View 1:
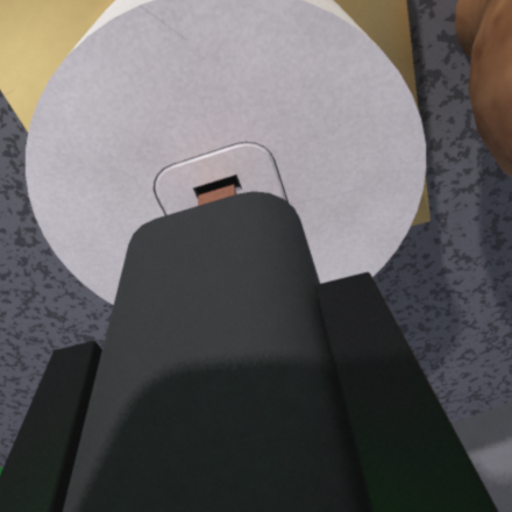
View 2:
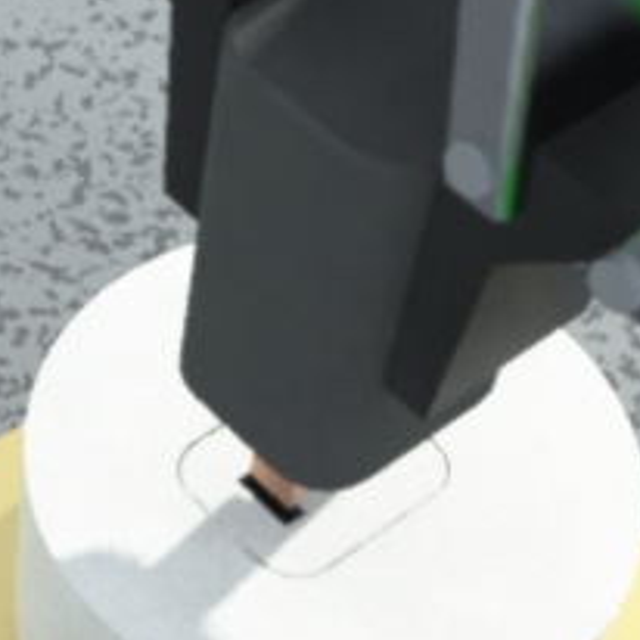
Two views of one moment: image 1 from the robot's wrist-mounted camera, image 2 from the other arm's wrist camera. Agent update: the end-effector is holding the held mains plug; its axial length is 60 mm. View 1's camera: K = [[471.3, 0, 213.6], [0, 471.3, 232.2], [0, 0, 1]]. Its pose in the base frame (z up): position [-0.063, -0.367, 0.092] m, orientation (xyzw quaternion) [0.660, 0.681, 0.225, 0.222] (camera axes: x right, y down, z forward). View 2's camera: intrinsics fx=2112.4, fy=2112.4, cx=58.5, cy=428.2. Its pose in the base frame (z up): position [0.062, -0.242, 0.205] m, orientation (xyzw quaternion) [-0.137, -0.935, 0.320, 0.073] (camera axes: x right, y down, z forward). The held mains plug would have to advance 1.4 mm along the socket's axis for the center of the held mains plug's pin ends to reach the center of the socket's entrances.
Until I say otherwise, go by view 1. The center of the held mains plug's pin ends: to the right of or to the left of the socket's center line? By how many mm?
0 mm
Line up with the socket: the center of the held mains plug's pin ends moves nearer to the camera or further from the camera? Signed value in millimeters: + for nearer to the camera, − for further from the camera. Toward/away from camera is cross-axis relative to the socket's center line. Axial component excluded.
0
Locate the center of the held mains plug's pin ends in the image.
[229, 221]
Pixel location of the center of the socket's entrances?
[229, 217]
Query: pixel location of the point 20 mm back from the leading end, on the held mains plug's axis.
[232, 303]
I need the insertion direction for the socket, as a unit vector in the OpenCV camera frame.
[0.01, -0.60, 0.80]
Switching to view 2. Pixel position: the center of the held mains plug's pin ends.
[316, 459]
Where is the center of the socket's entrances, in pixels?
[313, 467]
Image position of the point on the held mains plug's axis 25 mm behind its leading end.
[352, 306]
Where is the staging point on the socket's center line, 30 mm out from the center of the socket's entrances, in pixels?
[358, 282]
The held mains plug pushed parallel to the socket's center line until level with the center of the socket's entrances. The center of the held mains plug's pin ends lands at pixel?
[314, 467]
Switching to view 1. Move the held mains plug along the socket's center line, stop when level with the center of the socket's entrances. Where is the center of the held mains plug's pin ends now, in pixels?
[229, 216]
